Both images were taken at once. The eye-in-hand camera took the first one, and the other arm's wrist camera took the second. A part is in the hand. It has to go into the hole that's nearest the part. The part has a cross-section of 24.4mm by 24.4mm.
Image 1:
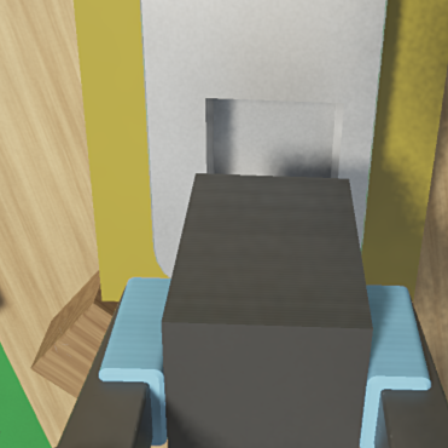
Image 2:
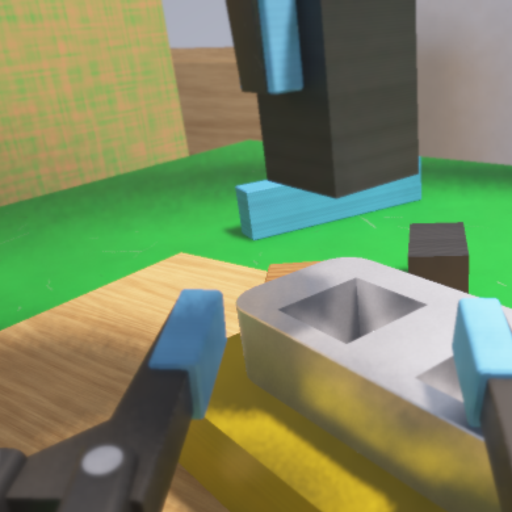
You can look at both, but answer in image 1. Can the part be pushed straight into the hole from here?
Yes. It's lined up and straight, so slide it straight in.
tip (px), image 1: (270, 243)
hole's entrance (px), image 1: (272, 165)
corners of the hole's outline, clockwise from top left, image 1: (205, 97), (344, 103), (334, 227), (207, 222)
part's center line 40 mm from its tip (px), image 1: (265, 397)
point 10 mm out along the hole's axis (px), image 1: (272, 186)
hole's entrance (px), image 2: (352, 307)
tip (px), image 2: (342, 177)
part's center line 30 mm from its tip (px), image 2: (332, 33)
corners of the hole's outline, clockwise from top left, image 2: (277, 309), (356, 277), (428, 304), (346, 344)
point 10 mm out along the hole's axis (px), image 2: (349, 269)
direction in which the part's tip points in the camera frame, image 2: [0.06, 0.90, 0.43]
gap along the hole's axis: 32.6 mm
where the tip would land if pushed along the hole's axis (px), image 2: (351, 307)
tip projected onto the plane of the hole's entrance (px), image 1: (272, 165)
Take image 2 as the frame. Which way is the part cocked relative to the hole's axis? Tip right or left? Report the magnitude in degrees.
0°
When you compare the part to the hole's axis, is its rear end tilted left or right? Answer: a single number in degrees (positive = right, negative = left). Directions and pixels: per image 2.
0
